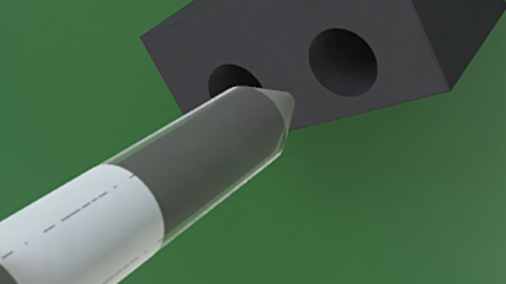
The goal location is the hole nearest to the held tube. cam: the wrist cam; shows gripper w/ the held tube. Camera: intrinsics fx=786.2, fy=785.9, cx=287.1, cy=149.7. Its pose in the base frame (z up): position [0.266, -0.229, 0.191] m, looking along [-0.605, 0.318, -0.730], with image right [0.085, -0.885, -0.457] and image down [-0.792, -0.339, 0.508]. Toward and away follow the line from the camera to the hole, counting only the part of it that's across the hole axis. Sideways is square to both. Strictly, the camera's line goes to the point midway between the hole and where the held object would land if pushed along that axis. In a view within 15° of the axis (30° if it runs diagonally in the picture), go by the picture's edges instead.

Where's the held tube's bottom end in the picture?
(286, 101)

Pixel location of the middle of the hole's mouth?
(342, 63)

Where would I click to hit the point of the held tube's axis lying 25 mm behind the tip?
(227, 141)

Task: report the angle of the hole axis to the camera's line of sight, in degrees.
36

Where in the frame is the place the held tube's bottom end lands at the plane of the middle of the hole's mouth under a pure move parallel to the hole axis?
(327, 59)

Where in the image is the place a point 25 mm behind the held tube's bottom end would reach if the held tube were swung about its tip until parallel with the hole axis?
(231, 156)

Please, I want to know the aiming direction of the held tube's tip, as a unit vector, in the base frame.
[-0.14, -0.05, -0.99]

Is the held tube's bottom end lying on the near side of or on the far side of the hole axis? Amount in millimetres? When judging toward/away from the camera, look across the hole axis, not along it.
2.6 mm to the far side

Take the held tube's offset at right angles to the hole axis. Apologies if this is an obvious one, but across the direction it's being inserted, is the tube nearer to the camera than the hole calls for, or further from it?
further

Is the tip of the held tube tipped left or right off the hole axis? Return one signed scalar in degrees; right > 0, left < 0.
6

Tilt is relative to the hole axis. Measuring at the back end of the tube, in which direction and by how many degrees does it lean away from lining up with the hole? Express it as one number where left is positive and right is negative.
+6°

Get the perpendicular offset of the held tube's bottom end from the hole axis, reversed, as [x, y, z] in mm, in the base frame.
[0.5, -4.2, 0.0]

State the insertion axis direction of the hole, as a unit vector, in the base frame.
[0.00, 0.00, -1.00]

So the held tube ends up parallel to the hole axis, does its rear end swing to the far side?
yes

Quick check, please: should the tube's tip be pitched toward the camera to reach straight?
Yes

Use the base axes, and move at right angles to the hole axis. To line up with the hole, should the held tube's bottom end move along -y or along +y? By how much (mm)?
4.2 mm -y
